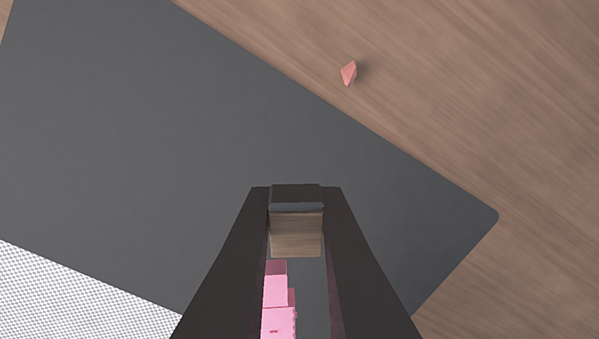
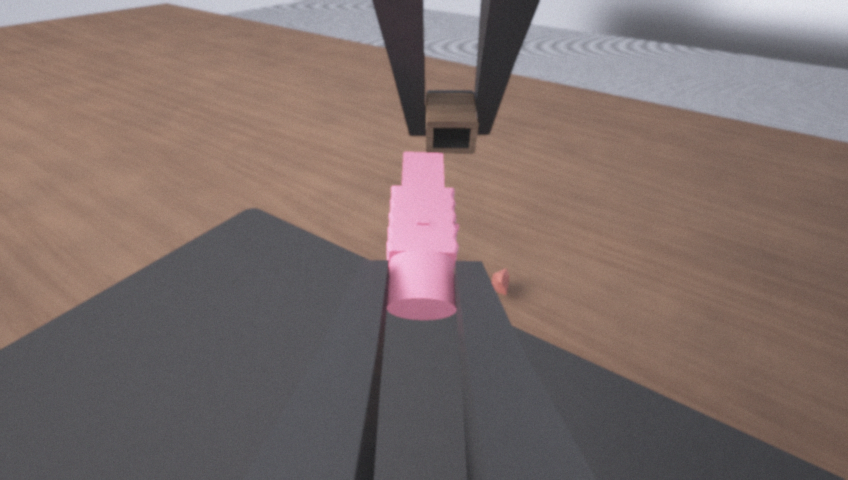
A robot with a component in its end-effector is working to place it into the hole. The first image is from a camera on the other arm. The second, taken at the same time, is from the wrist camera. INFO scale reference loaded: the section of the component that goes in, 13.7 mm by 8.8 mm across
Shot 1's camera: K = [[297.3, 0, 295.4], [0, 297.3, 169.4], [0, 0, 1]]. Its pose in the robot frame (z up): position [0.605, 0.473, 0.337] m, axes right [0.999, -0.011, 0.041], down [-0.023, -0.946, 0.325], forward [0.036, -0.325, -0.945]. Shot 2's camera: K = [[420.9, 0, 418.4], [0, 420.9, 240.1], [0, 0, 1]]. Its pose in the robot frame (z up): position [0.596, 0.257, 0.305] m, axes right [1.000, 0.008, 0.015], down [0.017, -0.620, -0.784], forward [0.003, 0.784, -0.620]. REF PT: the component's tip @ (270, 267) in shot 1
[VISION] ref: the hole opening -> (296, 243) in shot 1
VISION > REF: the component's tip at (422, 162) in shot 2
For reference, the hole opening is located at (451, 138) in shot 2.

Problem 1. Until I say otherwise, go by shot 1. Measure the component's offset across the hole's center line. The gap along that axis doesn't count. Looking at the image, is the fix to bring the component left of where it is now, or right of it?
The fix is to bring it right.
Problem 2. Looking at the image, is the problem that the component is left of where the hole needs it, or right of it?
It's left of it.
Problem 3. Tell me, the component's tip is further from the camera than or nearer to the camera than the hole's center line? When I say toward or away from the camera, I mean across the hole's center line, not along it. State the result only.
Further
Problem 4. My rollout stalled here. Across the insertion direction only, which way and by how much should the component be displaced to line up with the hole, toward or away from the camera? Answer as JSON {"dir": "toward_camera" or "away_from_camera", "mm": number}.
{"dir": "toward_camera", "mm": 1.3}
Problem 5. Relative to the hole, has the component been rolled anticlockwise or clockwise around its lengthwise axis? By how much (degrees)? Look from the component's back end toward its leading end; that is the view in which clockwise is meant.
2° clockwise
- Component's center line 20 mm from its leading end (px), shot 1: (272, 299)
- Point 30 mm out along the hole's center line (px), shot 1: (296, 294)
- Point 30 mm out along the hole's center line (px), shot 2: (455, 190)
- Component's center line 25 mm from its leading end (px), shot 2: (422, 210)
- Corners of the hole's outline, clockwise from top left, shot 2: (433, 127), (471, 127), (469, 148), (432, 148)
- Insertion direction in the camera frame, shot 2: [0.01, -0.75, 0.66]
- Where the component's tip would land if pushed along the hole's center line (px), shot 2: (422, 140)
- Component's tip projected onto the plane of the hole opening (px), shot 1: (268, 242)
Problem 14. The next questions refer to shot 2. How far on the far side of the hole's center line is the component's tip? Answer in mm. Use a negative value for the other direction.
0.3
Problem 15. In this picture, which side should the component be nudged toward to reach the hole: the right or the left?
It should be nudged toward the right.
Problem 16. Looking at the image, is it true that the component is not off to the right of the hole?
Yes
